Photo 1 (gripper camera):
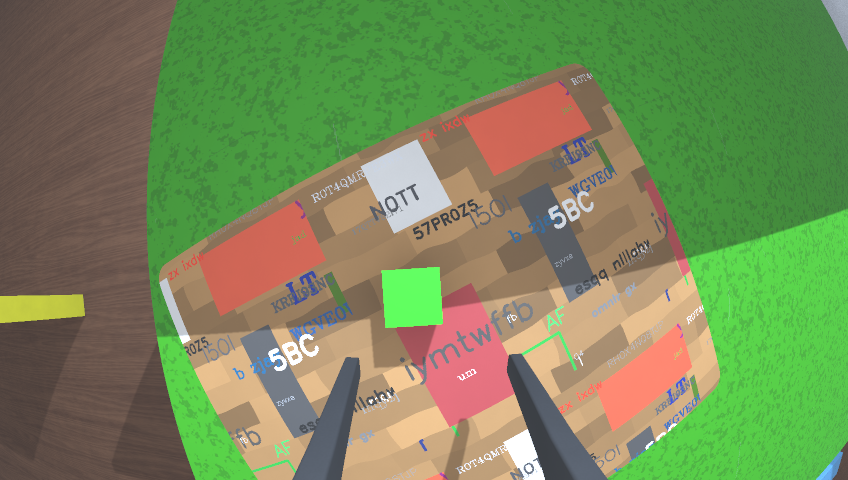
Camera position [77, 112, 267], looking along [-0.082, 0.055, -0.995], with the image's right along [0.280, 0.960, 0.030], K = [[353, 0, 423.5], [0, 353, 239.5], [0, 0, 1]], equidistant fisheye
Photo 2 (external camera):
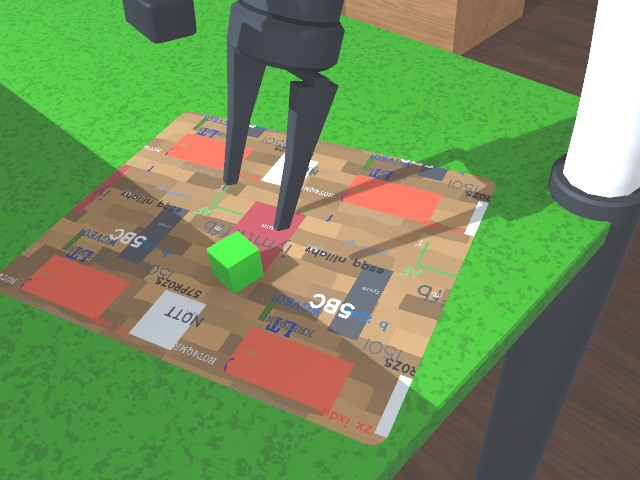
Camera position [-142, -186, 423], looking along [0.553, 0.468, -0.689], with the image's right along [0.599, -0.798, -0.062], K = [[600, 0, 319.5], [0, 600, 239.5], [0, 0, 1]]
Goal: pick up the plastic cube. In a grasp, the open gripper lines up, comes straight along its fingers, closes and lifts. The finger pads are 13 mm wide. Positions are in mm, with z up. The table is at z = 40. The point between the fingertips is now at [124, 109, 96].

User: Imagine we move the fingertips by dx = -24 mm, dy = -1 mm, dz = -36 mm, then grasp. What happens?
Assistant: It's held firmly, and lifts cleanly.
